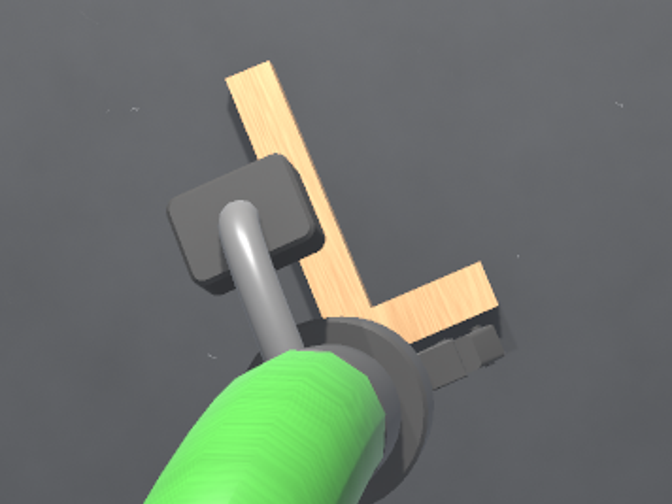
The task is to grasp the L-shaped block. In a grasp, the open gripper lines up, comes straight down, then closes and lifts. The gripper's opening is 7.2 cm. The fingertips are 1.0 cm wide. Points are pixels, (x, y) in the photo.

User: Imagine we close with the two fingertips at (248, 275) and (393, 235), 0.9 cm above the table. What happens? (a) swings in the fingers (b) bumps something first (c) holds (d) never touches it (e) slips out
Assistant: c
